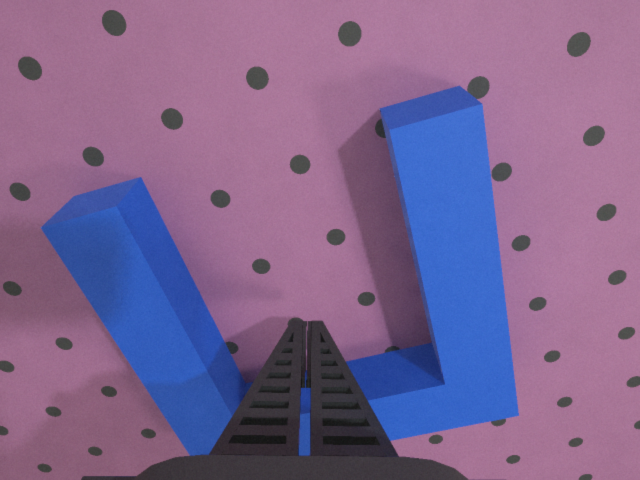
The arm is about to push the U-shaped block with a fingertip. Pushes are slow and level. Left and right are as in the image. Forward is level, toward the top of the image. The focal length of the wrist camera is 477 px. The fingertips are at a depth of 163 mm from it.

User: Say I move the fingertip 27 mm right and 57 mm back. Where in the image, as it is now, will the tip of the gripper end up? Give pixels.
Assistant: (376, 436)

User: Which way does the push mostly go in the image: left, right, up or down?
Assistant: down

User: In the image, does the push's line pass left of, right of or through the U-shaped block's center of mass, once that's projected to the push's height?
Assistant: Through it

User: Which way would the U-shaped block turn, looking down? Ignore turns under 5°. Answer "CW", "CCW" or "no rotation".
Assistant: no rotation
